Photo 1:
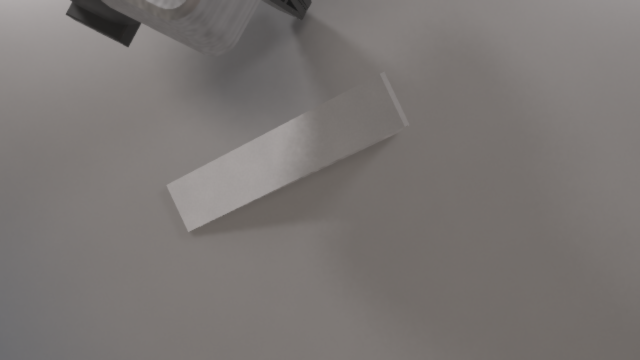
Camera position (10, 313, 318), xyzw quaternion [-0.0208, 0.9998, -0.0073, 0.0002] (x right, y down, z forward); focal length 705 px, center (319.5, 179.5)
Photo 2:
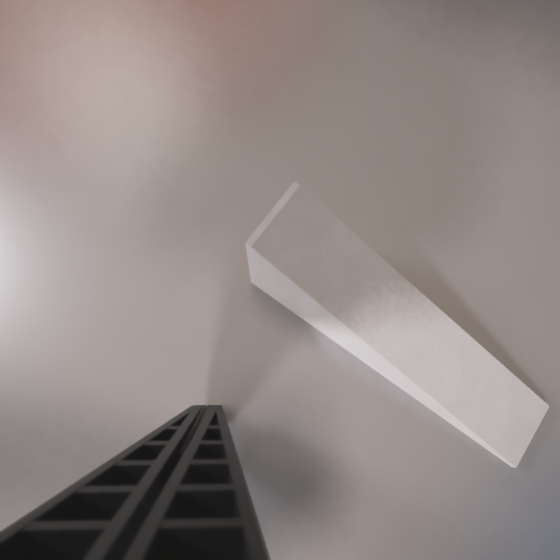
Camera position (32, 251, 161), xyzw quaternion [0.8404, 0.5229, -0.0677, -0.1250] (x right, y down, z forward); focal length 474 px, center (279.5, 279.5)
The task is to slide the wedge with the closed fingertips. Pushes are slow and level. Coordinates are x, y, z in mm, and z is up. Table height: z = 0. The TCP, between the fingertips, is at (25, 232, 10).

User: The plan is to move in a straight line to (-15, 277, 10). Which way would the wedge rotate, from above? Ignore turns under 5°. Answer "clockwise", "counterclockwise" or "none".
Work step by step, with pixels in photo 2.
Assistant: The push goes from (207, 426) to (281, 253).
In photo 2, it goes mostly up.
The center of mass is at (364, 308). Projected to the push's height, it's at (361, 311).
The push's line passes left of the center of mass.
Pushing up, left of the center of mass, turns it clockwise.
Answer: clockwise

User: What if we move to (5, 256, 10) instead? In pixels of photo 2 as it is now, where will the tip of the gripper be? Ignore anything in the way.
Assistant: (249, 335)
